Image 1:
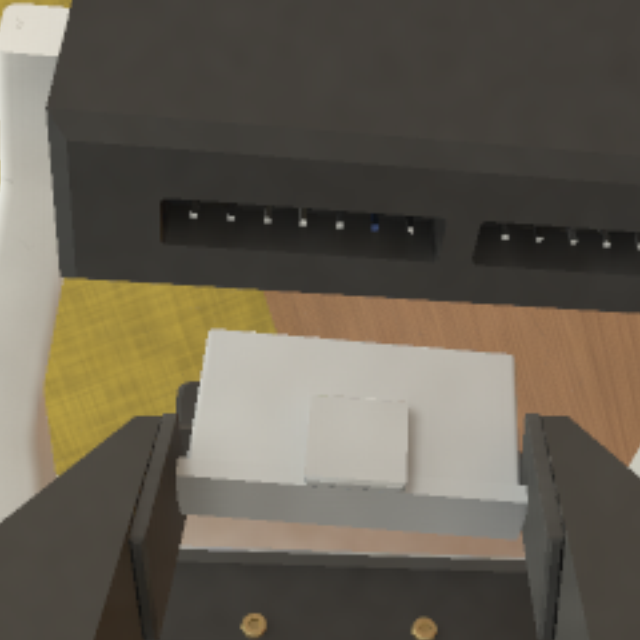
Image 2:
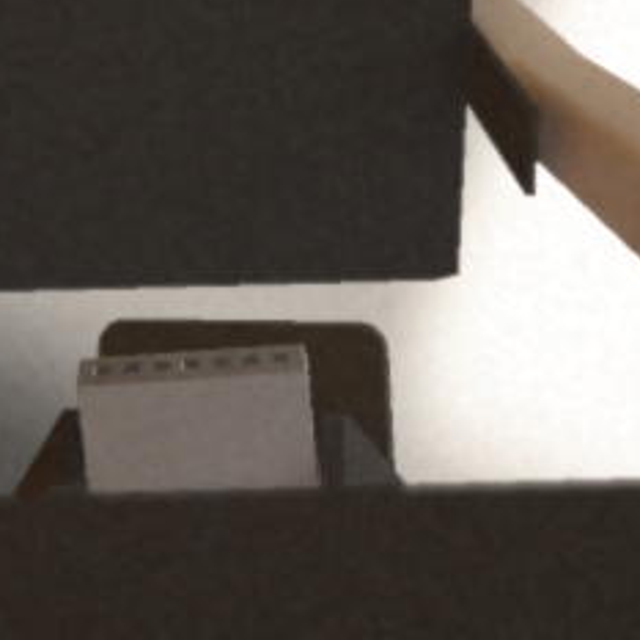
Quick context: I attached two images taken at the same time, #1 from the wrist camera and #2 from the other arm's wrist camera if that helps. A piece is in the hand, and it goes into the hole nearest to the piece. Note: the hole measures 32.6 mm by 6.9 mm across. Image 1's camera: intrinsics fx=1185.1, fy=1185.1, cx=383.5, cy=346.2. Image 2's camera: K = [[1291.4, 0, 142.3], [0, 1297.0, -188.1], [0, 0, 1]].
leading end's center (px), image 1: [360, 359]
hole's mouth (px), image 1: [303, 231]
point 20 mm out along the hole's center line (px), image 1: [304, 358]
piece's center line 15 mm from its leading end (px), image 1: [353, 478]
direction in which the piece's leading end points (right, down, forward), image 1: [0.04, -0.78, 0.62]
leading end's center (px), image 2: [191, 363]
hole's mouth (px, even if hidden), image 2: [233, 243]
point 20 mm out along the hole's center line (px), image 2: [234, 366]
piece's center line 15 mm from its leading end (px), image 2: [201, 459]
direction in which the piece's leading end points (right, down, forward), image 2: [-0.10, -0.98, -0.17]
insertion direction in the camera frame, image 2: [-0.02, -0.97, -0.26]
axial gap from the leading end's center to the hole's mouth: 0.0178 m
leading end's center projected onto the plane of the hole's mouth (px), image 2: [189, 253]
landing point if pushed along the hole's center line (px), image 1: [355, 248]

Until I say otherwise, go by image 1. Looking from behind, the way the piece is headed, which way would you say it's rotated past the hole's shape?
Counterclockwise.

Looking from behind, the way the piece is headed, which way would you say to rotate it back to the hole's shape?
Clockwise.

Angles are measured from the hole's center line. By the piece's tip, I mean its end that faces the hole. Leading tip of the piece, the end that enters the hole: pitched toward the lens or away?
Toward the lens

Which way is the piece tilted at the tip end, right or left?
Right

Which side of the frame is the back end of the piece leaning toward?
Left

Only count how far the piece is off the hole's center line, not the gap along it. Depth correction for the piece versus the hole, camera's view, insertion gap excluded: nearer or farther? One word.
nearer

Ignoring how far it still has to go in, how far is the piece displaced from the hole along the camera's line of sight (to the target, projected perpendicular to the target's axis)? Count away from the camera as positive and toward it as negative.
+2.8 mm

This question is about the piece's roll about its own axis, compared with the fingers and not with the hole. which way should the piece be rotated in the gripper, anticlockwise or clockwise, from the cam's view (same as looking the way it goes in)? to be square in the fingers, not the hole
anticlockwise

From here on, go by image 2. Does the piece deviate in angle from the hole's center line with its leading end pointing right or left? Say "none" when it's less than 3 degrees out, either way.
left

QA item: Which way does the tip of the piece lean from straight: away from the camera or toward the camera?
The tip leans 5.1° away from the camera.

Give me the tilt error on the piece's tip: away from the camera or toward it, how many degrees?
Away from the camera, 5.1°
